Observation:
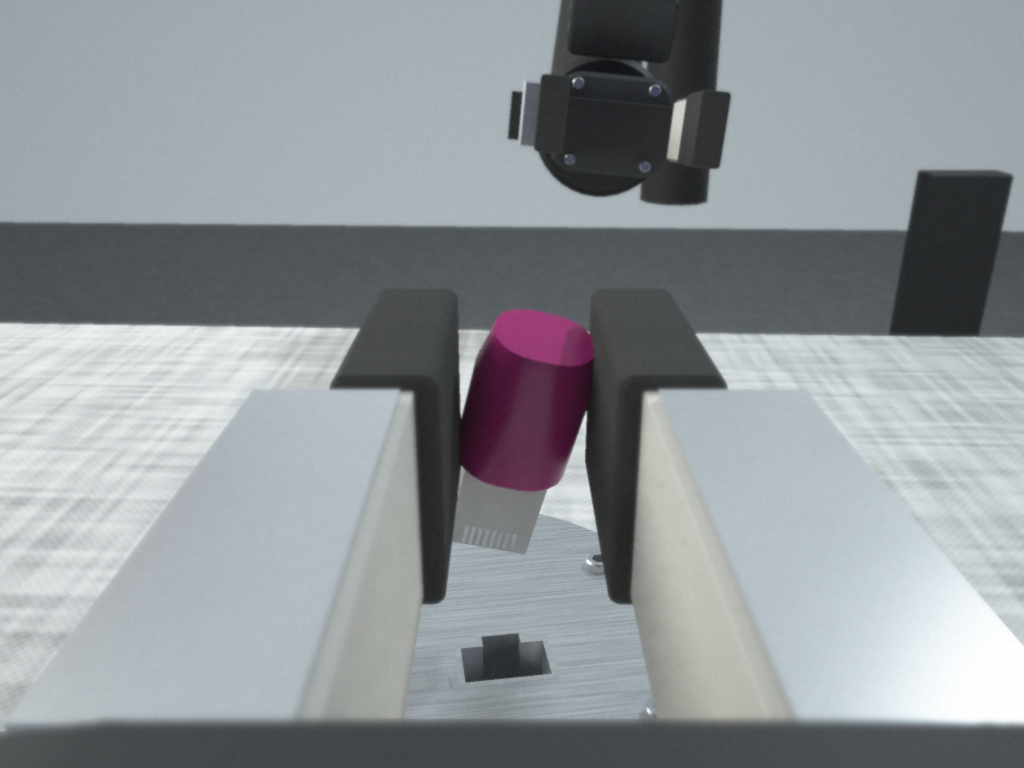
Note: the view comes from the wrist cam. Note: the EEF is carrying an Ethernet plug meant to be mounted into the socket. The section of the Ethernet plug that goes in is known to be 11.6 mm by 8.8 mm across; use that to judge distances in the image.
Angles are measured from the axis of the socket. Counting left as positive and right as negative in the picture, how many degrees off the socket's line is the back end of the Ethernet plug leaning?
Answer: -13°
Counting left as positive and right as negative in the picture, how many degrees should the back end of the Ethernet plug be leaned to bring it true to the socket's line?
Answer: 13°
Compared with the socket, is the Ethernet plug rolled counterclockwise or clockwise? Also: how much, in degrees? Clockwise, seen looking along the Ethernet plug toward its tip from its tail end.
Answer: clockwise, 8 degrees
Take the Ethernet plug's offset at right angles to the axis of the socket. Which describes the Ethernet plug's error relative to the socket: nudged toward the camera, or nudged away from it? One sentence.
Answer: It's nudged away from the camera.
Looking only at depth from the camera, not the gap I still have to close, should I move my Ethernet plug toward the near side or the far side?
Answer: Toward the near side.
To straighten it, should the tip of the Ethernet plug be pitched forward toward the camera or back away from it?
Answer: The tip should be pitched forward toward the camera.
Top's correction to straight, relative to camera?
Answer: 13° away from the camera.
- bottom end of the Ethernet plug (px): [487, 532]
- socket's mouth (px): [505, 661]
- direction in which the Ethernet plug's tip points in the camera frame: [-0.22, 0.80, 0.56]
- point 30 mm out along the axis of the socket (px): [504, 476]
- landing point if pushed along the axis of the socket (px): [488, 617]
